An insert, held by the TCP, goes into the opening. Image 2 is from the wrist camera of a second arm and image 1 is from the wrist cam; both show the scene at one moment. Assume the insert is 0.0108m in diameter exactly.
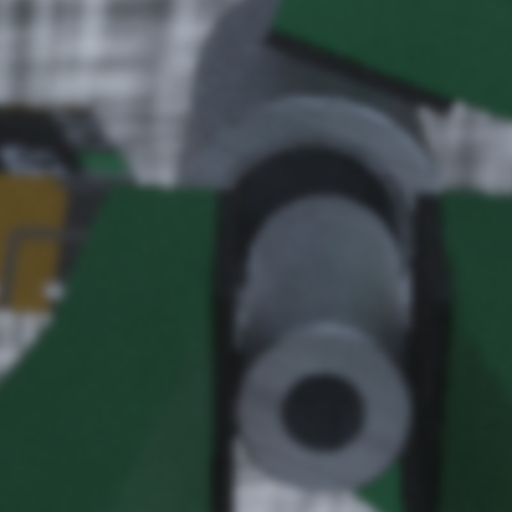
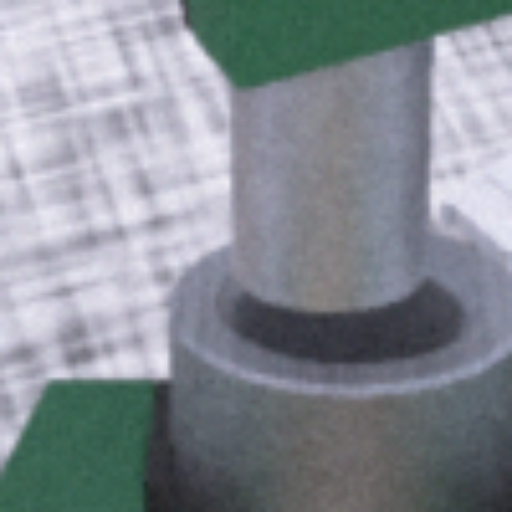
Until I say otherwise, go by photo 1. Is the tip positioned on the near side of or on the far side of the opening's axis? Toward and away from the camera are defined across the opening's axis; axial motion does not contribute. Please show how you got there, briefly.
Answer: Photo 1: tip at (323, 268), opening at (309, 236)
Photo 2: tip at (330, 267), opening at (349, 298)
Let g be the gap along the axis, d the offset away from photo 1's camera, and s the offset to the right in photo 1
s ≈ 0.9 mm
In photo 1 it looks 2.4 mm out along the axis: 0.28 g + 0.96 d - 0.01 s = 2.4
In photo 2 it looks 1.7 mm out along the axis: 0.89 g - 0.22 d - 0.41 s = 1.7
Solving: g = 2.7 mm, d = 1.7 mm
Answer: Far side
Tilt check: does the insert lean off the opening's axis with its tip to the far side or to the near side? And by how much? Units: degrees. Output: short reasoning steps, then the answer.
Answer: Tip at (323, 268)
20 mm back along its center line: (323, 359)
If it were straight, that would be at (331, 359)
The difference has a component of 0.9 px to the near side
At about 14.83 px/mm, that's 0.9 / 14.83 = 0.1 mm
Its rear end leans asin(0.1 / 20) = 0° that way
Answer: 0°
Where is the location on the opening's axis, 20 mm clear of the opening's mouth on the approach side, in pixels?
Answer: (314, 322)
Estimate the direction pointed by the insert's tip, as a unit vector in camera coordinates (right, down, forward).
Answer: [0.07, -0.33, 0.94]
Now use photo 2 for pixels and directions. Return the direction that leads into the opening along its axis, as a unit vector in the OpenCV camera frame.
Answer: [0.00, 0.82, 0.58]
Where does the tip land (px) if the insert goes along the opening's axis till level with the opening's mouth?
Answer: (329, 310)
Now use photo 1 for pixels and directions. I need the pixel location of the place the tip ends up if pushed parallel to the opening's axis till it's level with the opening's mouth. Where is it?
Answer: (322, 257)
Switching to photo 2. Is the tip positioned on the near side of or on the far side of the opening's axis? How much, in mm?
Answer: Near side, 1.6 mm
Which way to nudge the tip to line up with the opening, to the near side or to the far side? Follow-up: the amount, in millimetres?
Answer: Far side, 1.6 mm
